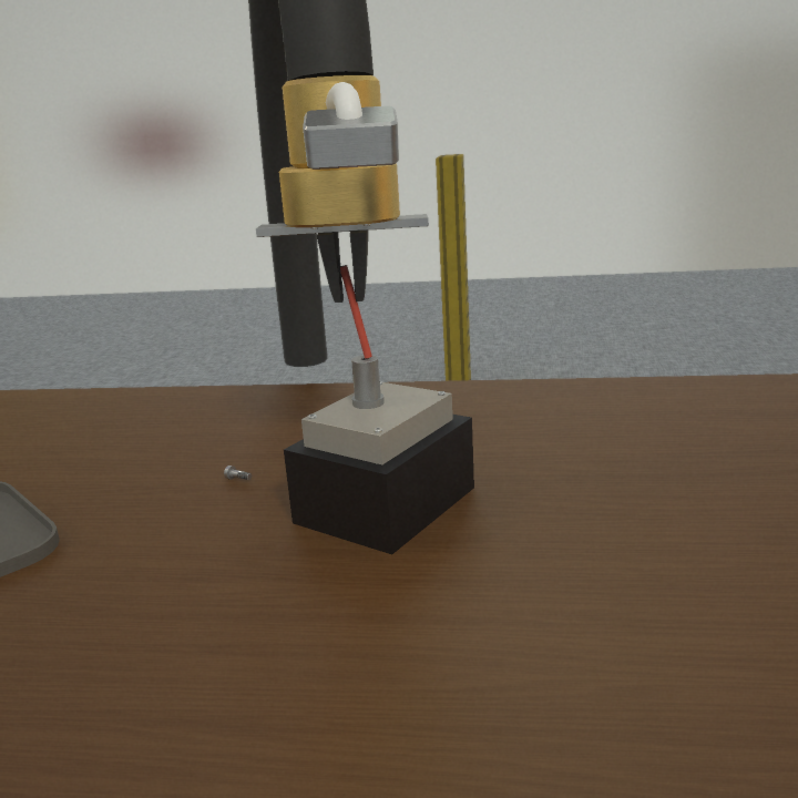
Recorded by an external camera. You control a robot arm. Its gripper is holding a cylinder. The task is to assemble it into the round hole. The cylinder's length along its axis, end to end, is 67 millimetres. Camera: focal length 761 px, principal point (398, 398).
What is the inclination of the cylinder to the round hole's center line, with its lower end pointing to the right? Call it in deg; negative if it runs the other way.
11
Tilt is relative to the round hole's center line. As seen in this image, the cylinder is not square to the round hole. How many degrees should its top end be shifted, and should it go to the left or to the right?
11 degrees, to the right
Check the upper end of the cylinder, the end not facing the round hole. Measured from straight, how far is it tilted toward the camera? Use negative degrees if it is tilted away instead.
-5°
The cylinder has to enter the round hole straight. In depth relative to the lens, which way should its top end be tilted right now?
Toward the lens
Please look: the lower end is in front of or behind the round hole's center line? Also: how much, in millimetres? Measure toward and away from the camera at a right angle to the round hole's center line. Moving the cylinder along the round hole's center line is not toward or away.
Hard to tell from this view: somewhere between 2.0 mm in front and 10.0 mm behind. A closer look or another angle would help.
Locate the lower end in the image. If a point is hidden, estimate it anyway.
(368, 357)
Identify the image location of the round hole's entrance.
(364, 358)
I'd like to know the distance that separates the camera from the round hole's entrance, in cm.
54.5 cm
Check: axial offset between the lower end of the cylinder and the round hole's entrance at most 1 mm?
Yes
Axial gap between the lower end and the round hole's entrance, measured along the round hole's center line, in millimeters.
0.7 mm
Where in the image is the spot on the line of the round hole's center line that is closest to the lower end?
(364, 357)
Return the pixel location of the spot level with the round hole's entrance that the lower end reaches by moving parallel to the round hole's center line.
(368, 358)
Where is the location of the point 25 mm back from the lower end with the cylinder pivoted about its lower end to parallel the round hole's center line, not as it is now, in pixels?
(365, 323)
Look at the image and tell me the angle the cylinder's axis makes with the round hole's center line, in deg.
12
